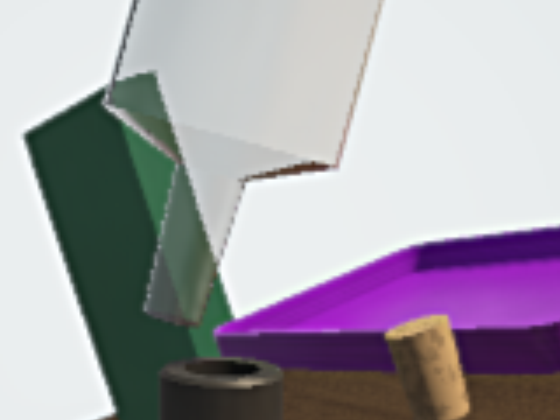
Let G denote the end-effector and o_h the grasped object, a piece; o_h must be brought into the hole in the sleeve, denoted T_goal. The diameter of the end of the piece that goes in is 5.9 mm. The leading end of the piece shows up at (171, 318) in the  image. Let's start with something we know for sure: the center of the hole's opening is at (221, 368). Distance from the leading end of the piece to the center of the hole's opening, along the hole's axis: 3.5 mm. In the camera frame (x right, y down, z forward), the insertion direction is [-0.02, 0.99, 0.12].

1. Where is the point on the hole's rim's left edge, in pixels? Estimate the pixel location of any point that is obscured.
(183, 367)
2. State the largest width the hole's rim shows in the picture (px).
77 px
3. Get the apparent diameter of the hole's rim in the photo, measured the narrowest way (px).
16 px
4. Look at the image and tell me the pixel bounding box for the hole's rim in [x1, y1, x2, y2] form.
[183, 360, 260, 376]
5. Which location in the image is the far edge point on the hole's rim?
(221, 360)
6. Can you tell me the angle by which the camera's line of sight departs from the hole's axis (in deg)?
78 deg
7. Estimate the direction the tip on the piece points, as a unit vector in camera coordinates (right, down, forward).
[-0.26, 0.96, 0.09]
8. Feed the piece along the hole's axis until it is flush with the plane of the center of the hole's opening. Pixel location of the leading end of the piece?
(171, 360)
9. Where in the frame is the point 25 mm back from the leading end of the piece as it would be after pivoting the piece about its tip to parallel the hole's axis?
(177, 13)
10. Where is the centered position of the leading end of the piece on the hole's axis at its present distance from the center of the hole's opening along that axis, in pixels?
(222, 325)
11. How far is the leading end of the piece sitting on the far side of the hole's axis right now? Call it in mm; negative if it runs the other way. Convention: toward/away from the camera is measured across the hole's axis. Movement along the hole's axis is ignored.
3
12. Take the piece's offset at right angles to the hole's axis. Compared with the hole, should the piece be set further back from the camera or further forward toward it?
Further forward
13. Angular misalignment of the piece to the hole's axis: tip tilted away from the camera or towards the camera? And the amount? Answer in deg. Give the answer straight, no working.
Towards, 1 deg
